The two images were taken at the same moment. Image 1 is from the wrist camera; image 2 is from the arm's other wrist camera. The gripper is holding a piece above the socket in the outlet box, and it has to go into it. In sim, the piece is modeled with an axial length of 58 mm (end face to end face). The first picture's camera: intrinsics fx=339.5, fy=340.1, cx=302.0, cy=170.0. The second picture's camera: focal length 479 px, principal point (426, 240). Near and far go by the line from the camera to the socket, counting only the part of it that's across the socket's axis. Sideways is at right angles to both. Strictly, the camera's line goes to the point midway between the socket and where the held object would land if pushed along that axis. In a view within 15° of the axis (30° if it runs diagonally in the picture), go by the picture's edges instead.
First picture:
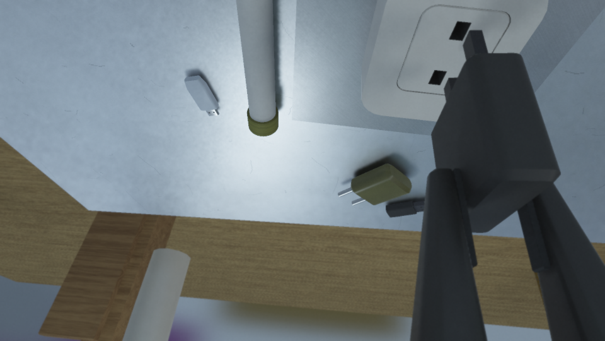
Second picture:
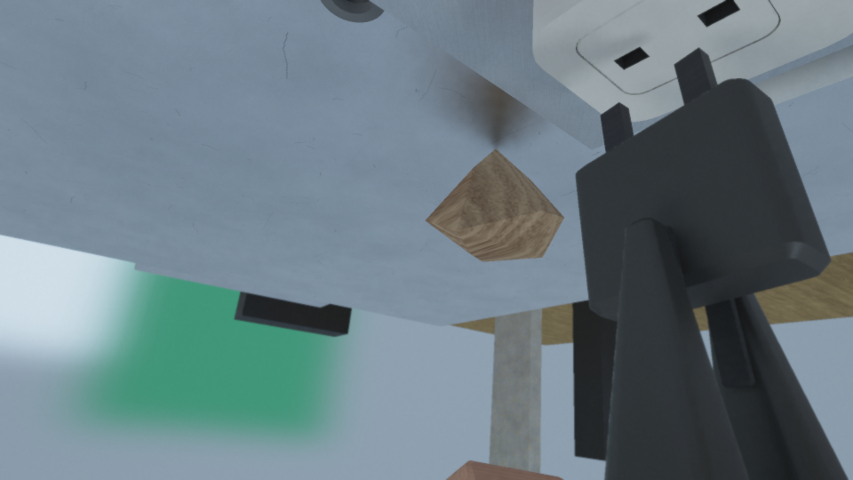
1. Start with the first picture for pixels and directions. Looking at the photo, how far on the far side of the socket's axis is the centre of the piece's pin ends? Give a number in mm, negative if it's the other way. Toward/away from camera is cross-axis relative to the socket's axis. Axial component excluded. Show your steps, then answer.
The first picture: leading end at (460, 61), socket at (447, 56)
The second picture: leading end at (649, 86), socket at (672, 37)
Let g be the gap along the axis, d the offset away from the first picture's camera, and s the offset to the right in the first picture
s ≈ 3.8 mm
In the first picture it looks 3.2 mm out along the axis: 0.63 g + 0.78 d - 0.02 s = 3.2
In the second picture it looks 10.3 mm out along the axis: 0.76 g - 0.53 d - 0.38 s = 10.3
Solving: g = 11.8 mm, d = -5.3 mm
=> -5.3

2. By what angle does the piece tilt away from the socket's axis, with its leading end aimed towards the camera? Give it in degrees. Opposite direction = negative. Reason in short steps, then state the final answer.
Leading end at (460, 61)
50 mm back along its center line: (487, 186)
If it were straight, that would be at (490, 174)
The difference has a component of 11.8 px farther from the camera
At about 1.82 px/mm, that's 11.8 / 1.82 = 6.5 mm
Its back end leans asin(6.5 / 50) = 7° that way, so its leading end points closer to the camera
=> 7

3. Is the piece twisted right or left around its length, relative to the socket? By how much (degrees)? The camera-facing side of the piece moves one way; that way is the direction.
Left, 7°

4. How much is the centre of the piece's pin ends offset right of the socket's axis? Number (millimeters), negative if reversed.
3.8

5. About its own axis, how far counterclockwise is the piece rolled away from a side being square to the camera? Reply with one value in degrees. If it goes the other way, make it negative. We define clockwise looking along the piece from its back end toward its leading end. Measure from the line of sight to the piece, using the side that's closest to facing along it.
-26
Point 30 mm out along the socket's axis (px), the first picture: (460, 110)
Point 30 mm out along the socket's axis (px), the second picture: (682, 137)
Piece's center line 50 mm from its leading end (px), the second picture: (687, 261)
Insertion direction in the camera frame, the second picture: [0.09, -0.93, 0.34]
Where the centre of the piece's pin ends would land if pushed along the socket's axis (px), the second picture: (646, 49)
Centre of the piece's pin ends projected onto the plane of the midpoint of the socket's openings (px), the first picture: (455, 41)
